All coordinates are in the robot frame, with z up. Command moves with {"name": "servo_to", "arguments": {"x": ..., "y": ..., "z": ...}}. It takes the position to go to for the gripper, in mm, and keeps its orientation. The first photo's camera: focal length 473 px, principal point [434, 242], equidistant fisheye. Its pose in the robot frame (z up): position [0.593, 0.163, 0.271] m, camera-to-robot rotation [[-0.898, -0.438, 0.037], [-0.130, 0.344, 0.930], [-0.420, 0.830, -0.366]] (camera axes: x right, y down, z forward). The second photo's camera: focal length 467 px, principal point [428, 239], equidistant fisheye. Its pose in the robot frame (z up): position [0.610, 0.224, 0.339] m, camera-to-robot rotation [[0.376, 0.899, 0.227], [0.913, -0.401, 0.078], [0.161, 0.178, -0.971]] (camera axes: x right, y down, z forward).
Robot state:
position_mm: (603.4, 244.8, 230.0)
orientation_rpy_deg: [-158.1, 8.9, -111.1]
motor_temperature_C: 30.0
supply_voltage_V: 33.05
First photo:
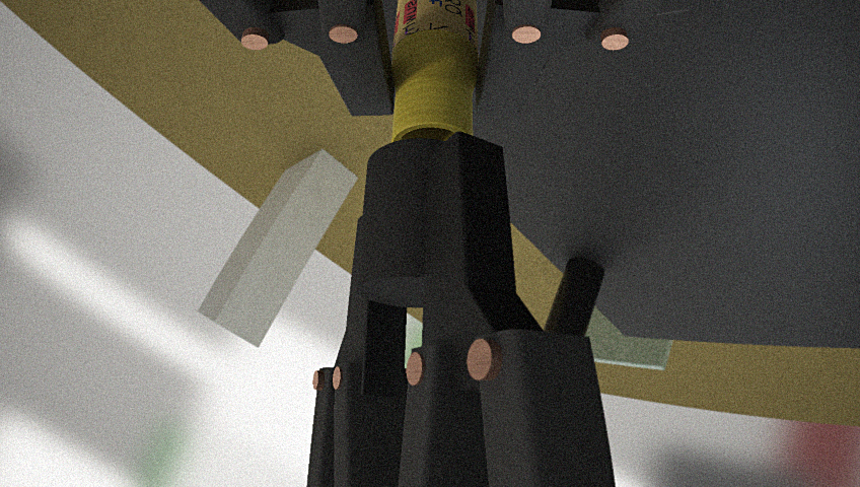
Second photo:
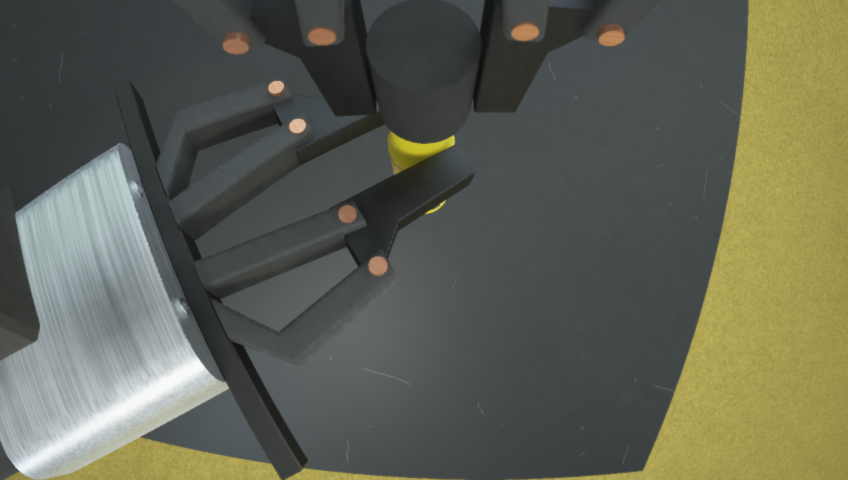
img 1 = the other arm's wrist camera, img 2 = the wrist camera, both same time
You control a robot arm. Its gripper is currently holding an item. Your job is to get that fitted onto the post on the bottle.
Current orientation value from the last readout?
[-158.1, 8.9, -111.1]
